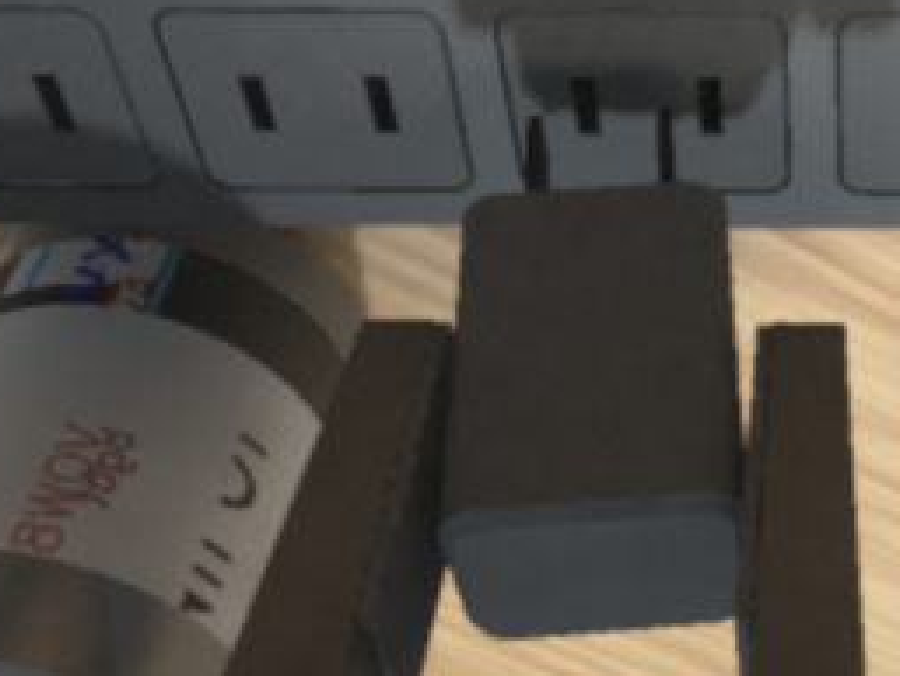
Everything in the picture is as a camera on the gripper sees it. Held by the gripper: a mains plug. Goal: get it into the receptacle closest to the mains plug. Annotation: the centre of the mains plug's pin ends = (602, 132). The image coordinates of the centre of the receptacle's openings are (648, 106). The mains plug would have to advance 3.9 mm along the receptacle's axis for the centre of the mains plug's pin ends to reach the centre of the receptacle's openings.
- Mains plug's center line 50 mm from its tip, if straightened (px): (527, 523)

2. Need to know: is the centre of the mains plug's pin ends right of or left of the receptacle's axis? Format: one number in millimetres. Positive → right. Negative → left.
-4.0

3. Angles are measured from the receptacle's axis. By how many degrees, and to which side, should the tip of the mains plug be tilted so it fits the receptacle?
7° to the right

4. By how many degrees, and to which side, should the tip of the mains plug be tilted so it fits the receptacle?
7° to the right
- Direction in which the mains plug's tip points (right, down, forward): [-0.10, -0.76, 0.64]

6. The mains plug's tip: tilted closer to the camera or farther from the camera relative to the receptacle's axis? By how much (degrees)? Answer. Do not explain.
Closer, 3°

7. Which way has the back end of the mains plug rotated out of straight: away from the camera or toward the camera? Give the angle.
Away from the camera, 3°
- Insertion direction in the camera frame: [0.01, -0.70, 0.71]
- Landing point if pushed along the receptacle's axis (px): (607, 108)
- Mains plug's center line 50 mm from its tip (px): (603, 554)
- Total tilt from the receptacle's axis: 8°
